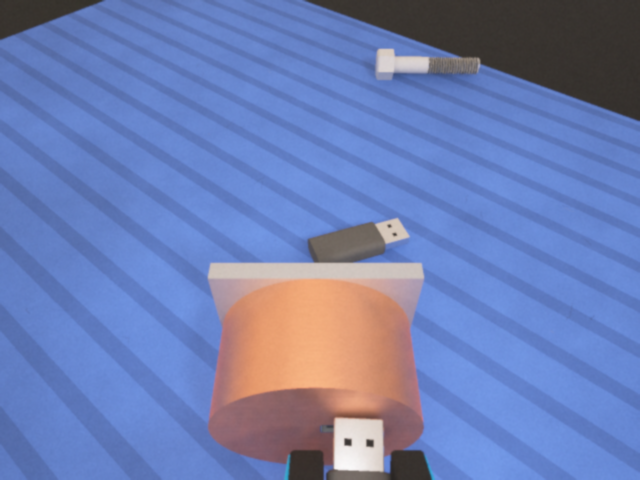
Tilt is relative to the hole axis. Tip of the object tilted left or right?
Right
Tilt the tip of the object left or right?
Left
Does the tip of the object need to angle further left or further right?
Further left
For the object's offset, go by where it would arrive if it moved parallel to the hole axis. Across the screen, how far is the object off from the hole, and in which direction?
3.5 mm to the right
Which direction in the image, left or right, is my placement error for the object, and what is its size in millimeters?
Right, 3.5 mm
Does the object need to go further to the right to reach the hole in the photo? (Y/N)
N
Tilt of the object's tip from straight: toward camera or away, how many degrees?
Toward, 8°
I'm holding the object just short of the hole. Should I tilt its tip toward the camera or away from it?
Away from the camera.
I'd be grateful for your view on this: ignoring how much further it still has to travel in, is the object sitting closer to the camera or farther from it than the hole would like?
closer
